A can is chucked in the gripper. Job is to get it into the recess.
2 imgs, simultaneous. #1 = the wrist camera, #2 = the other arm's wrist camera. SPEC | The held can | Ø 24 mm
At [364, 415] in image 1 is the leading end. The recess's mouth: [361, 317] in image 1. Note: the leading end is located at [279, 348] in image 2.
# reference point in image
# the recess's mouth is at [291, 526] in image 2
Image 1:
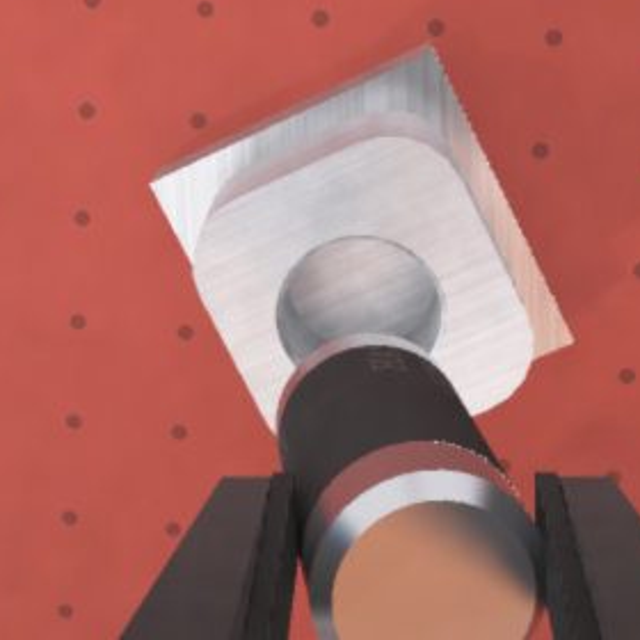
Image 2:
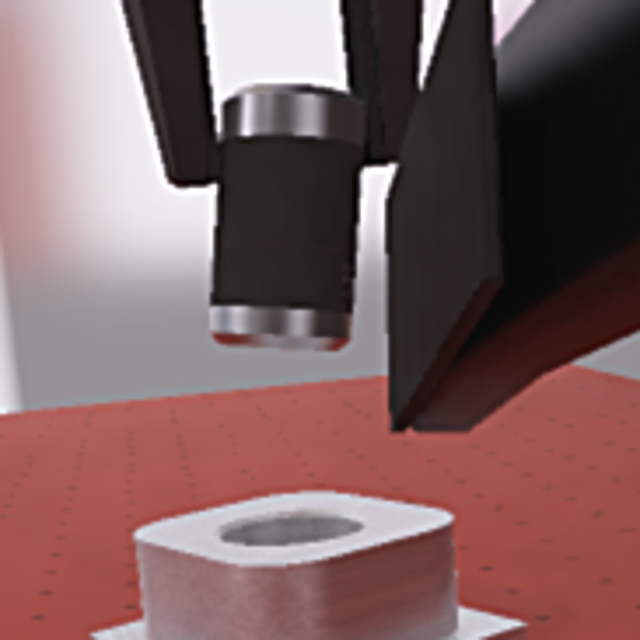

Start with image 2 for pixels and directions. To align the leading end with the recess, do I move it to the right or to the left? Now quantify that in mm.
0 mm
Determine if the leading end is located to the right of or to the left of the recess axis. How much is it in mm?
0 mm
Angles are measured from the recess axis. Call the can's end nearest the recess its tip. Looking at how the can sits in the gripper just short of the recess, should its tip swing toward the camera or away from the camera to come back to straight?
Its tip should swing 5° away from the camera.
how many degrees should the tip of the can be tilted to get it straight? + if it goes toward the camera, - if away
-5°
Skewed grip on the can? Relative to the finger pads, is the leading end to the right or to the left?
left
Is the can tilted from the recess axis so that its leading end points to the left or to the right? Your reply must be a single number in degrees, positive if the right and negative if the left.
-8
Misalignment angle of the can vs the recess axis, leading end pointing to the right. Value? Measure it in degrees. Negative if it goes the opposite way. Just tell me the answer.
-8
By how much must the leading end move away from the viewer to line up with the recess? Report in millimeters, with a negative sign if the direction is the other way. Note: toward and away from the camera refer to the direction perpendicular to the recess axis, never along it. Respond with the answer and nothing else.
1
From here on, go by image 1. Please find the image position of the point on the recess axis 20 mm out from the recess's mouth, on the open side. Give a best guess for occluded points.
[361, 373]
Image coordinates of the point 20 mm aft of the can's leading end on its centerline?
[392, 489]
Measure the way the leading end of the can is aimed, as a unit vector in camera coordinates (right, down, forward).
[-0.08, -0.12, 0.99]
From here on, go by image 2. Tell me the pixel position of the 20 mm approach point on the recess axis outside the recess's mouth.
[282, 413]
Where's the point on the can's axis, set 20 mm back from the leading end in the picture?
[286, 228]
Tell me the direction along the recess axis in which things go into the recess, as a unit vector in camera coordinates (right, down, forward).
[0.09, 0.98, 0.20]
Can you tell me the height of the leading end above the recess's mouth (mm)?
31
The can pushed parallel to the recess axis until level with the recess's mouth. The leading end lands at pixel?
[294, 527]
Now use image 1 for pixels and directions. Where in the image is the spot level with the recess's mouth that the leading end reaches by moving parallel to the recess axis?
[363, 320]
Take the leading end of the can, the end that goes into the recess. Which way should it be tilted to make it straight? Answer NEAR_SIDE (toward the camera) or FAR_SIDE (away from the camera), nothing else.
NEAR_SIDE
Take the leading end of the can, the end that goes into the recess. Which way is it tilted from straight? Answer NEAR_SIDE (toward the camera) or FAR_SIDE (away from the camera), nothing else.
FAR_SIDE
